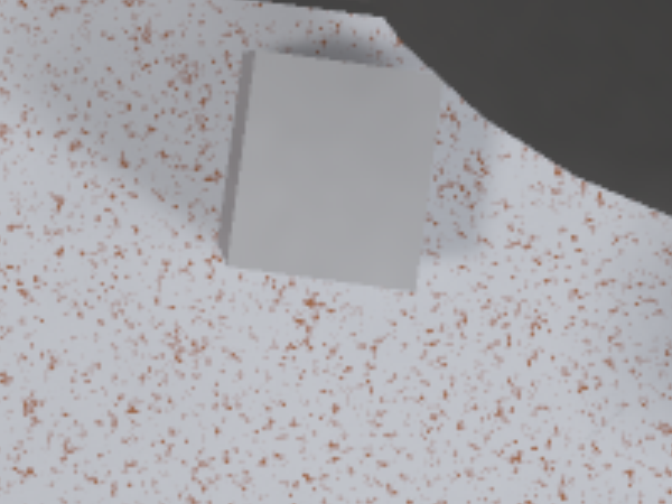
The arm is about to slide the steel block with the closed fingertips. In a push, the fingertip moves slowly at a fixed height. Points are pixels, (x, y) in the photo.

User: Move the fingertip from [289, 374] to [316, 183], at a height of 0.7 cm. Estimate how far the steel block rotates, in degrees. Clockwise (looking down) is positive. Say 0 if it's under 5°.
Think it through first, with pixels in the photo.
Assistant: In the photo, it goes mostly up.
The center of mass is at [323, 164]. Projected to the push's height, it's at [318, 162].
The push's line passes through the center of mass.
Pushing up, through the center of mass, slides it with almost no turn.
Answer: 0
